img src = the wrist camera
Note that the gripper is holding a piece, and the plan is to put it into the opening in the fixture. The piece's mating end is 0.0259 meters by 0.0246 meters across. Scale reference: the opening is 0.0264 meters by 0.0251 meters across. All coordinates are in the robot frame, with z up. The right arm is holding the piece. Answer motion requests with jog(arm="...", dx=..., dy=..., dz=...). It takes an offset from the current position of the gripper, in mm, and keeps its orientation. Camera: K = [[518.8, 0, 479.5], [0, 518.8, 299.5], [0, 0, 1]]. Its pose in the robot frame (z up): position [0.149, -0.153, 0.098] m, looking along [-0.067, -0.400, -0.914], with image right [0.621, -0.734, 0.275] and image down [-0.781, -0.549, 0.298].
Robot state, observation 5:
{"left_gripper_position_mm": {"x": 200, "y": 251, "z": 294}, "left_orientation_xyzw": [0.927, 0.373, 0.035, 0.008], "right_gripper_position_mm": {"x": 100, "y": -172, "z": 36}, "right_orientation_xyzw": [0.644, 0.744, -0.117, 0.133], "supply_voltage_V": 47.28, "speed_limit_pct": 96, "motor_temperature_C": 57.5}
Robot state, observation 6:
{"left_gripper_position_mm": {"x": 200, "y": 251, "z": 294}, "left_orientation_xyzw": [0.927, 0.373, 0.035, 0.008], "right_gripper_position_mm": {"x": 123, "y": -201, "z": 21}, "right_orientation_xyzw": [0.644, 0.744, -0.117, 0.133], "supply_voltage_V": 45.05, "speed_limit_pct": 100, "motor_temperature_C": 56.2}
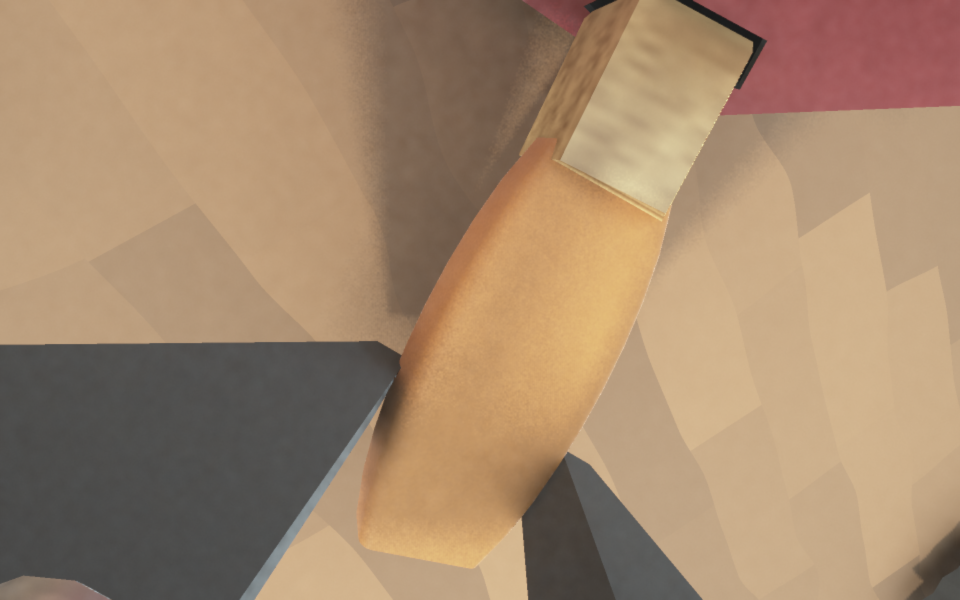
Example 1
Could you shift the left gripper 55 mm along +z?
jog(arm="left", dx=0, dy=0, dz=55)
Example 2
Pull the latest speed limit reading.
100%
